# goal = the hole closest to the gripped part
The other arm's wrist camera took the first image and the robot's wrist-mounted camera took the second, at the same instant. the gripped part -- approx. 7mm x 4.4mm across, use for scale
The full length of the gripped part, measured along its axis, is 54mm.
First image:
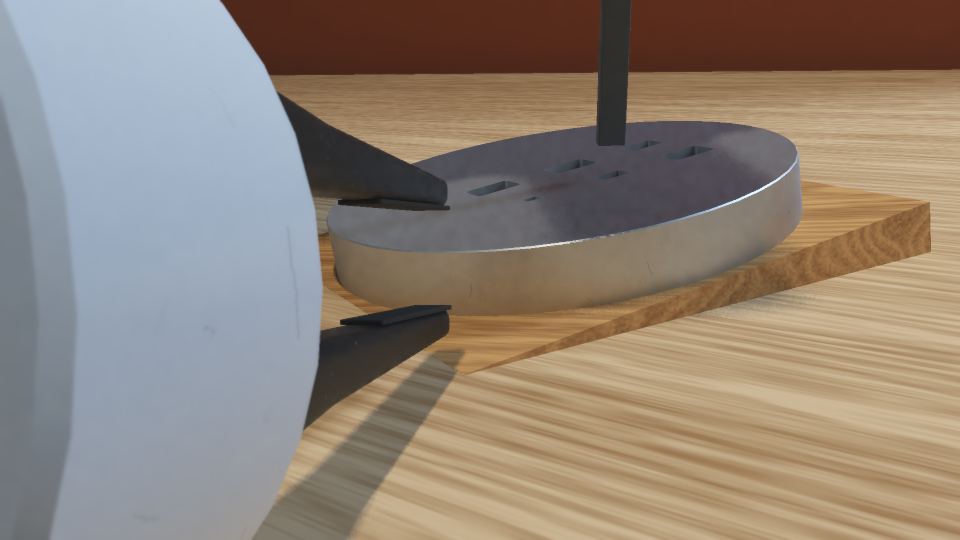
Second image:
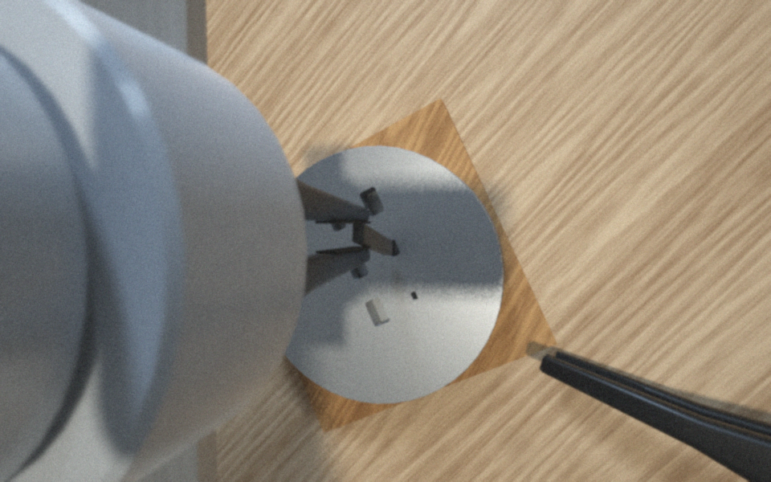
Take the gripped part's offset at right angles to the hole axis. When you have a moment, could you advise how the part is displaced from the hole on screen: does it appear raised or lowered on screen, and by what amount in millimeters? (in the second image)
Raised, 0.7 mm

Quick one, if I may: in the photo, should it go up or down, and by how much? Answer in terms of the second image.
Down, 0.7 mm

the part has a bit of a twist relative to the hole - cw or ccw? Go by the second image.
cw

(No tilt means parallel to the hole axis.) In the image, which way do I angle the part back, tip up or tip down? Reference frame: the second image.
Tip up

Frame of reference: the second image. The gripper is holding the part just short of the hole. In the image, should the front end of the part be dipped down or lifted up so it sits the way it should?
up

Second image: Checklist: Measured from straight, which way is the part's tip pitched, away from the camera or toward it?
The tip is pitched 6° away from the camera.
